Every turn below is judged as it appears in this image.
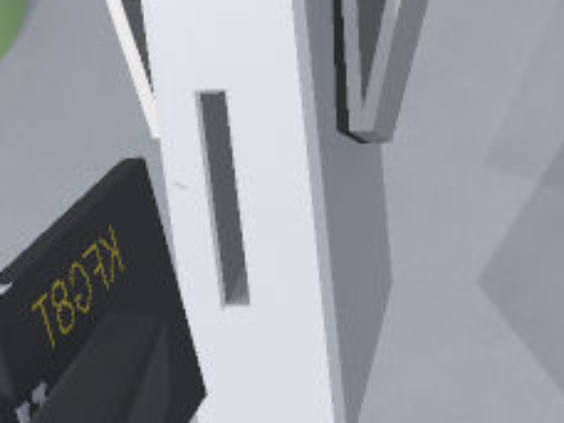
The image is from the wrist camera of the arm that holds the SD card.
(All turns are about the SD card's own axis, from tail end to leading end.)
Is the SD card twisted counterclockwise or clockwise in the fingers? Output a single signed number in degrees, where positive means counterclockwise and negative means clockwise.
10
